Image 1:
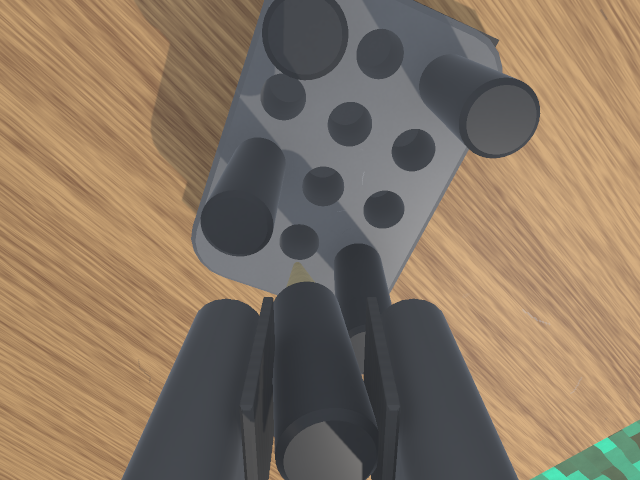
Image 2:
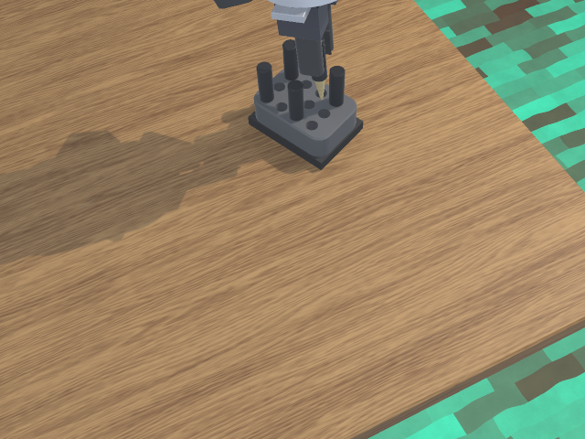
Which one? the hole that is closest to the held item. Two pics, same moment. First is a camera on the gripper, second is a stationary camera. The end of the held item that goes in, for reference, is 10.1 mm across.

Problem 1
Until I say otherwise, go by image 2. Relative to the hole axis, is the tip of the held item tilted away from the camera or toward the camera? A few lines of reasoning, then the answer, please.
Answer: If it were straight, the held item would be seen about 43° from end-on
It's seen about 51° from end-on
Its rear end leans 51 - 43 = 8° away from the camera, so its tip points toward the camera
=> Toward
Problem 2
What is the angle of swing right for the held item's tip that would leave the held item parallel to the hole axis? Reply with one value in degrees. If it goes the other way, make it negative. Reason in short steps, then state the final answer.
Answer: Tip at (321, 99)
20 mm back along its center line: (319, 80)
If it were straight, that would be at (321, 82)
The difference has a component of 2.0 px left
At about 1.19 px/mm, that's 2.0 / 1.19 = 1.7 mm
Its rear end leans asin(1.7 / 20) = 5° that way, so its tip points right
=> -5
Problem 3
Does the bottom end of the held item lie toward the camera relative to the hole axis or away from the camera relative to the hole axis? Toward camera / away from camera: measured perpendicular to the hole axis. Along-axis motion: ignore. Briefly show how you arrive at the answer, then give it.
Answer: Image 2: tip at (321, 99), hole at (324, 113)
Image 1: tip at (297, 265), hole at (299, 242)
Let g be the gap along the axis, d the offset away from image 2's camera, and s the offset to the right in image 2
s ≈ -2.2 mm
In image 2 it looks 12.2 mm out along the axis: 0.67 g + 0.75 d = 12.2
In image 1 it looks 0.0 mm across the axis (right is positive): 0.93 d + 0.37 s = 0.0
Solving: g = 17.2 mm, d = 0.9 mm
=> Away
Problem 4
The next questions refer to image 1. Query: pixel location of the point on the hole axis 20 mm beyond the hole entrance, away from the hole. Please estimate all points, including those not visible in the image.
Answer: (296, 279)
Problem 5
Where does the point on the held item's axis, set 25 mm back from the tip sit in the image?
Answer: (305, 315)
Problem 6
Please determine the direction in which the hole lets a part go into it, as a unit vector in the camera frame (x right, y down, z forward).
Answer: [0.00, -0.44, 0.90]
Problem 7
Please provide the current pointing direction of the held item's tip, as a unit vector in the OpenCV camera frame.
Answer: [-0.11, -0.33, 0.94]
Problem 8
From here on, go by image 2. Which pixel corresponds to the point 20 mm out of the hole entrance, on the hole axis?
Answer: (324, 97)
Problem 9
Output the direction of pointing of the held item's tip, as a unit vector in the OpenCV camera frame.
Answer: [0.11, 0.65, 0.75]
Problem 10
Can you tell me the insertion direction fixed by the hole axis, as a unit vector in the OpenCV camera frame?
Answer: [0.03, 0.54, 0.84]
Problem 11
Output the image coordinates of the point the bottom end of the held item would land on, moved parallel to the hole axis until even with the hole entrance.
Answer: (321, 112)
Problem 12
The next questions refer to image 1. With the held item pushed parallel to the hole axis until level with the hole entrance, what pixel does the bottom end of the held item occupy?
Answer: (300, 234)
